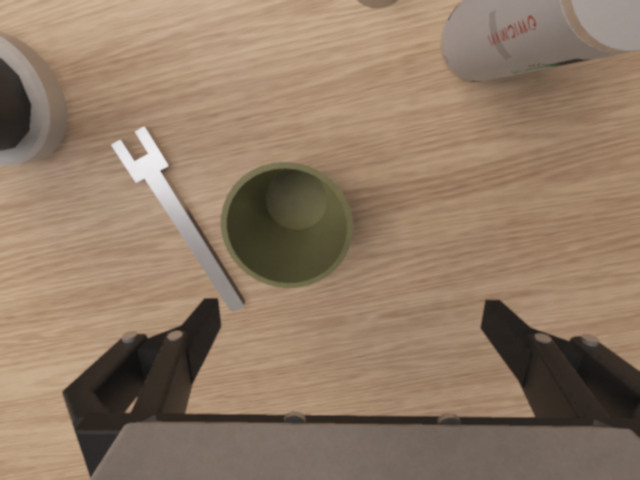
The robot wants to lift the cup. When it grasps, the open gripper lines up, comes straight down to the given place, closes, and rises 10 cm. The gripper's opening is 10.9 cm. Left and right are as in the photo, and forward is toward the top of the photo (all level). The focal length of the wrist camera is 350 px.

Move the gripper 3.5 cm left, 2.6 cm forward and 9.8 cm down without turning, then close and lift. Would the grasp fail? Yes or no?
No

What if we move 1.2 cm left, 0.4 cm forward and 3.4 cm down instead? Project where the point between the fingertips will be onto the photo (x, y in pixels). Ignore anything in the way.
(321, 269)

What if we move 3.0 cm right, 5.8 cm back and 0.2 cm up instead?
(412, 425)

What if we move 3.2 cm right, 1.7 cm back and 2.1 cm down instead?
(412, 320)

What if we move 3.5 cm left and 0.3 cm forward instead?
(265, 306)

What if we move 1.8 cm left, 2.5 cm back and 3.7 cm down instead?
(311, 316)

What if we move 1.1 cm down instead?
(348, 300)

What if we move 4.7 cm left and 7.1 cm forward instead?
(220, 134)

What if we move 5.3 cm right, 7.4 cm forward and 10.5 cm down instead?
(427, 120)
